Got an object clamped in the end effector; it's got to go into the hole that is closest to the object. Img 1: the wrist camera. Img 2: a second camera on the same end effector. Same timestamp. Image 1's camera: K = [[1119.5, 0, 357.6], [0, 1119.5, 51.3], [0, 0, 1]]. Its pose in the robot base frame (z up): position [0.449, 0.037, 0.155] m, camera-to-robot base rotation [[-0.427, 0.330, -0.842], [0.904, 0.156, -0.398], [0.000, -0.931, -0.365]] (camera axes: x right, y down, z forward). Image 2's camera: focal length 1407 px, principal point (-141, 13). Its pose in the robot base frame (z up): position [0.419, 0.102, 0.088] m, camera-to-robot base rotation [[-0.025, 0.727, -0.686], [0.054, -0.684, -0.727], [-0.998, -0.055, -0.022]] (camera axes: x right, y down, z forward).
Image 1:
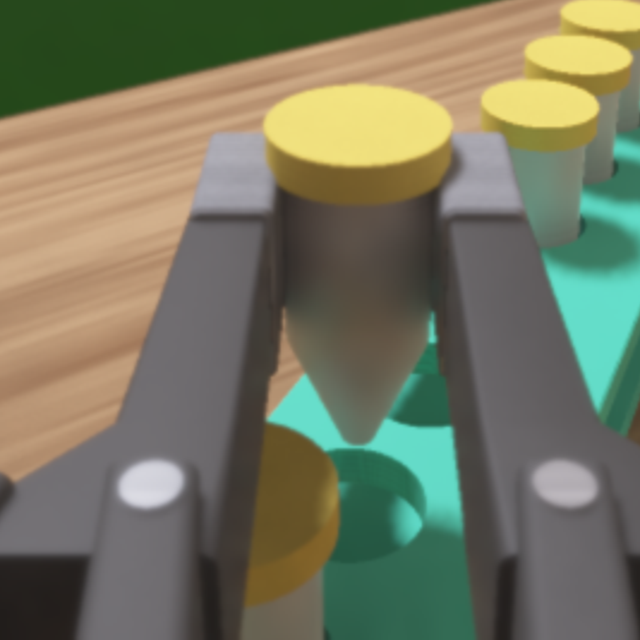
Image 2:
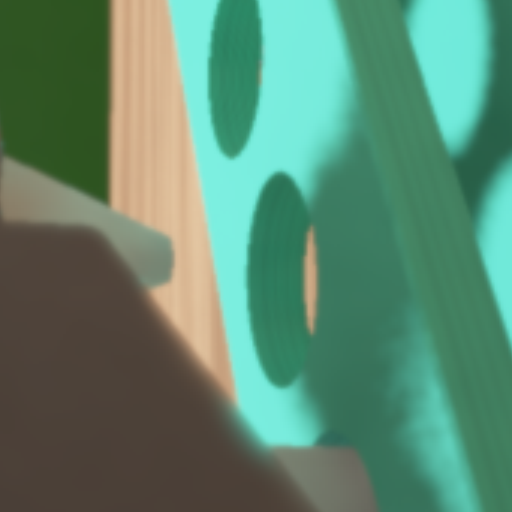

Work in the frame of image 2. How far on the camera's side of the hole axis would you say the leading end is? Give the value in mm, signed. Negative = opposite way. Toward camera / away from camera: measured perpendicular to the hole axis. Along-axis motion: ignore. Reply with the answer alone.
+0.2
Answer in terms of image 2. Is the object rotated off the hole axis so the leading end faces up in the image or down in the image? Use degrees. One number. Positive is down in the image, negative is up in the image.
0
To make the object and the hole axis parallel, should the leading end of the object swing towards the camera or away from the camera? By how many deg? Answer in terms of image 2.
0°
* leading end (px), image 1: (358, 434)
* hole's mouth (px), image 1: (349, 501)
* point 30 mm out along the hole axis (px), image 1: (348, 316)
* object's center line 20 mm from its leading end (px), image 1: (358, 307)
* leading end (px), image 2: (168, 259)
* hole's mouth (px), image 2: (278, 278)
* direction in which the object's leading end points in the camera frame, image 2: [1.00, 0.05, 0.02]
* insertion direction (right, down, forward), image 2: [1.00, 0.06, 0.02]
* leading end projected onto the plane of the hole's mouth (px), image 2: (279, 265)
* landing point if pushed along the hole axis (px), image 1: (358, 499)
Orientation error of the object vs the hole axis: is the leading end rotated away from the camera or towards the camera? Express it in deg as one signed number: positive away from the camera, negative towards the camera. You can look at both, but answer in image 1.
0
